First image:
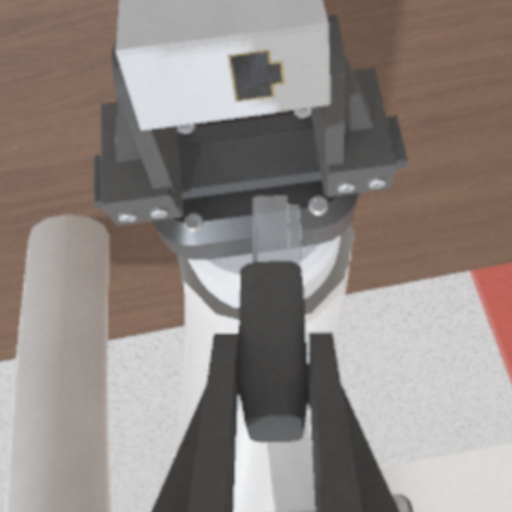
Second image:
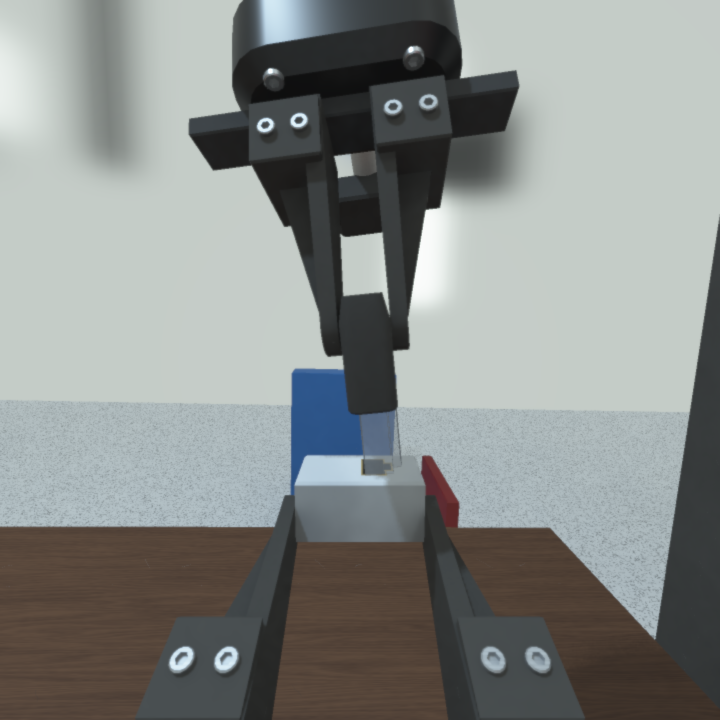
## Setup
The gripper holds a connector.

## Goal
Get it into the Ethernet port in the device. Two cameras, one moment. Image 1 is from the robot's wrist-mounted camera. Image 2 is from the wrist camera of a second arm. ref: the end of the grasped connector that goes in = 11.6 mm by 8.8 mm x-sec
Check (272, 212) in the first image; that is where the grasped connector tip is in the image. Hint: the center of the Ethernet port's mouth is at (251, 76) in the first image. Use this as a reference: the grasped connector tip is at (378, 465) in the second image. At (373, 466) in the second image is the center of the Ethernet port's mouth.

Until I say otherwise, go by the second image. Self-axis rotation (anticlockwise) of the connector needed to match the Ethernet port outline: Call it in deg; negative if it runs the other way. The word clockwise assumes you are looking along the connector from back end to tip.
0
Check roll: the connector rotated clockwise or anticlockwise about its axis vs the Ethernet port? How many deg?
0°
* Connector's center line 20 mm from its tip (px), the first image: (273, 305)
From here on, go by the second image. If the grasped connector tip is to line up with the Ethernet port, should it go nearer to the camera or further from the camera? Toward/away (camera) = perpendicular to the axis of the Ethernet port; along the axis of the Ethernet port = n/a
Further
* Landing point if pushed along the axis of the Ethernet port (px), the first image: (266, 165)
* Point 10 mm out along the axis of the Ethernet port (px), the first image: (256, 116)
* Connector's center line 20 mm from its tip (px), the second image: (370, 385)
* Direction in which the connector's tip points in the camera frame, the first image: [-0.01, -0.71, 0.71]
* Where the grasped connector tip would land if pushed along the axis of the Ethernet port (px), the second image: (378, 510)
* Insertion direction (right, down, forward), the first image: [-0.11, -0.70, 0.71]
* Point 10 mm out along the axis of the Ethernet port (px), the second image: (373, 436)
